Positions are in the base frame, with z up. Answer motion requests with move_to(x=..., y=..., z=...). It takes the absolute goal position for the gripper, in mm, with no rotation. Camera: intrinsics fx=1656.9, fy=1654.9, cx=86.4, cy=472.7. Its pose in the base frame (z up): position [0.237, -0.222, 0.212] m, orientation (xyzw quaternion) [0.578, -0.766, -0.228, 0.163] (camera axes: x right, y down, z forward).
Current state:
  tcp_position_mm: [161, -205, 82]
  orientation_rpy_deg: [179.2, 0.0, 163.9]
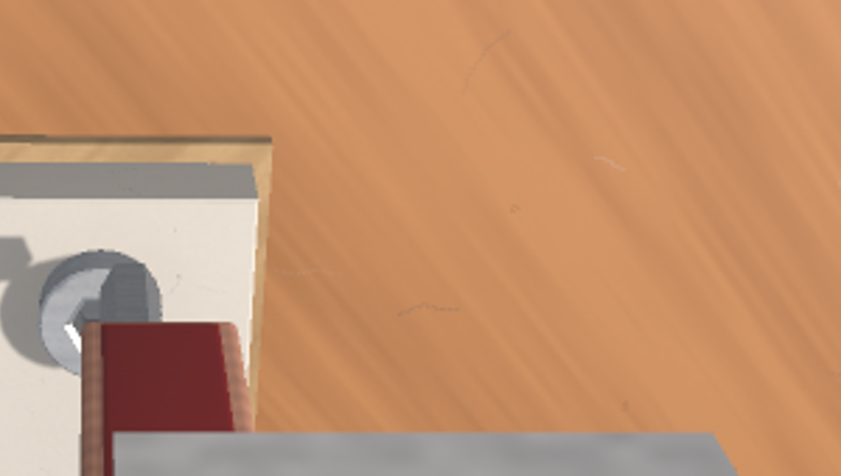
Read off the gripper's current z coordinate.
82
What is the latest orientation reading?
[179.2, 0.0, 163.9]
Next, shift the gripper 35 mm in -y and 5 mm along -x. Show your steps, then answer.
Now at [161, -205, 82]
Move by [-5, -35, 0]
x: 161 - 5 = 156
y: -205 - 35 = -240
z: 82 + 0 = 82
So: move_to(x=156, y=-240, z=82)
